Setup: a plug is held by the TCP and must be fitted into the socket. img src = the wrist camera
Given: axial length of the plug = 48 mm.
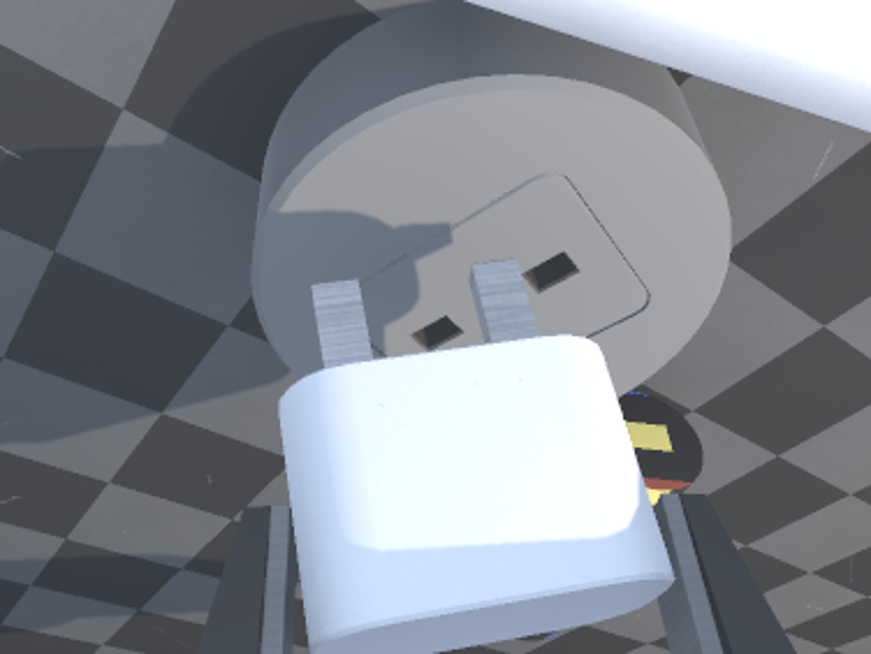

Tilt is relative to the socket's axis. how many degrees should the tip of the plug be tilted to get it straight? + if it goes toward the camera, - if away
-13°
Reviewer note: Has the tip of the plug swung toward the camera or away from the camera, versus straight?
The tip has swung 13° toward the camera.
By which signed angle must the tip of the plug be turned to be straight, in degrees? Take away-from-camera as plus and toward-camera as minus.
+13°
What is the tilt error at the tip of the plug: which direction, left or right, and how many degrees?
Left, 7°
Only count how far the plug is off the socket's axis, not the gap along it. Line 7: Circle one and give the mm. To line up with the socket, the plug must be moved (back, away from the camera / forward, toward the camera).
Back, away from the camera, 18.2 mm
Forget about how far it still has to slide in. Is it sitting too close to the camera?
Yes
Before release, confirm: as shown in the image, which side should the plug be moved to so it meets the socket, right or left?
Right
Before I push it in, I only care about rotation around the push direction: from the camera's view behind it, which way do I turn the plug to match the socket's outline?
Counterclockwise
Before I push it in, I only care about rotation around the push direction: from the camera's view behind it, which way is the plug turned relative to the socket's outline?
Clockwise
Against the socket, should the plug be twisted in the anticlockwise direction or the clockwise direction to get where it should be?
anticlockwise
